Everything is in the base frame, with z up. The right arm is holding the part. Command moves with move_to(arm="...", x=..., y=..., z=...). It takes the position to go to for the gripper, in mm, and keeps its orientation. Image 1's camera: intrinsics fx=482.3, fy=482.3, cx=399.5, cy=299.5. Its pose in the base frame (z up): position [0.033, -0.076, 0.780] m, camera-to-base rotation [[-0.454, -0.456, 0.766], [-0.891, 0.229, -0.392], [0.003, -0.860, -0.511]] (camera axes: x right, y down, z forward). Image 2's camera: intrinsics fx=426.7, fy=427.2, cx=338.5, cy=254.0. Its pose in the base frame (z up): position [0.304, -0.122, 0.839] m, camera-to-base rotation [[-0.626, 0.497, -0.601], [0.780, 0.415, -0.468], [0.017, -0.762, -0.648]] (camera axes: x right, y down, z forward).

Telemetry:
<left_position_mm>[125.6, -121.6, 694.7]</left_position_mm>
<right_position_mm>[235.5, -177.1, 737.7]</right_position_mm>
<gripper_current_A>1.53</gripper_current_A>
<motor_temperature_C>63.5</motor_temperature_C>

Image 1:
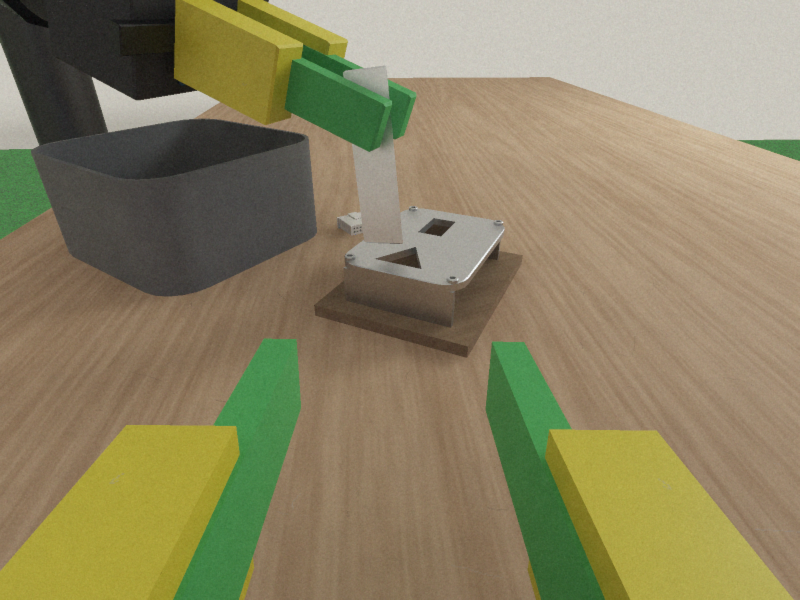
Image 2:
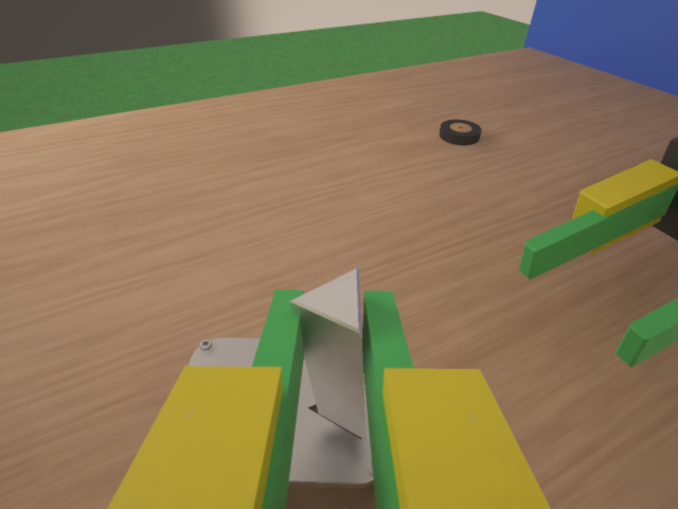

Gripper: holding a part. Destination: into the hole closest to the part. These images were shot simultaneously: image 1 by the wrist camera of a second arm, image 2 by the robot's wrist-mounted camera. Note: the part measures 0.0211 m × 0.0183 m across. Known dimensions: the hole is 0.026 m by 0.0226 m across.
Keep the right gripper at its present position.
move_to(arm="right", x=235.5, y=-177.1, z=737.7)
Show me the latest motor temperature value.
63.5 C
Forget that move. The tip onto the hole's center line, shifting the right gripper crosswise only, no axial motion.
move_to(arm="right", x=231.4, y=-183.4, z=737.7)
